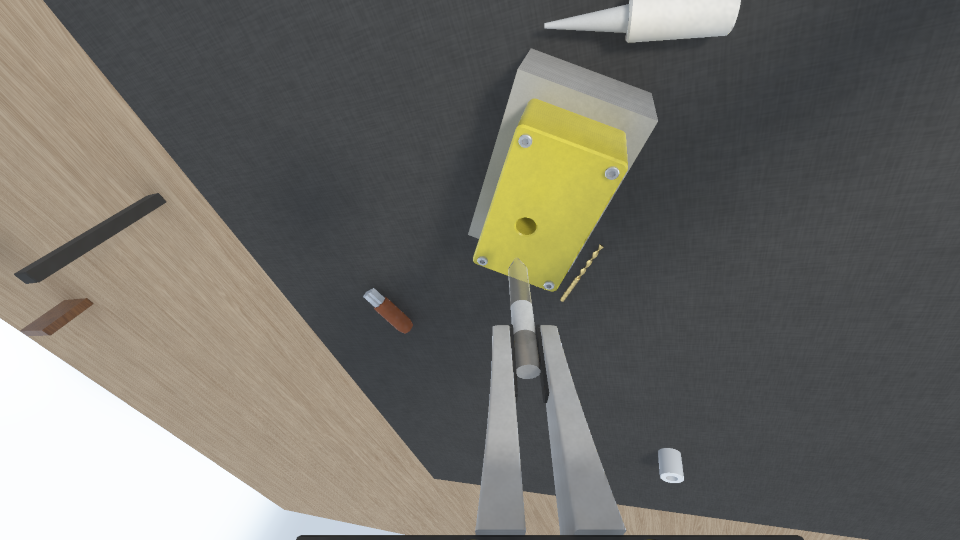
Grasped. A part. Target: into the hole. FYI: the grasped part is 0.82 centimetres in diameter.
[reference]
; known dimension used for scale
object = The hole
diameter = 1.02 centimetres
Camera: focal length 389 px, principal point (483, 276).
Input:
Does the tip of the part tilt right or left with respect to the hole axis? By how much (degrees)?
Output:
Left, 13.5°

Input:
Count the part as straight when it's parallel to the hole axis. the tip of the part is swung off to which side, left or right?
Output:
left

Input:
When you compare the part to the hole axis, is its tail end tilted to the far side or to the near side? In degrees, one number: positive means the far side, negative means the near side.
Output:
-2.2

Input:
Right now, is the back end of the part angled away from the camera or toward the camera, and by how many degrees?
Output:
Toward the camera, 2.2 degrees

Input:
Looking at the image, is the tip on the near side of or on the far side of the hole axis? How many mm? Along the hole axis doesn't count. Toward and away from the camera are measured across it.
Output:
Near side, 1 mm

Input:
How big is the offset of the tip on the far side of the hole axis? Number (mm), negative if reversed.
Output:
-1
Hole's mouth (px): (525, 227)
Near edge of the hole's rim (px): (528, 218)
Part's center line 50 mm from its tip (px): (525, 351)
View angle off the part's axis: 40.0°
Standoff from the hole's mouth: 26 mm
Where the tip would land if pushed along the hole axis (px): (525, 226)
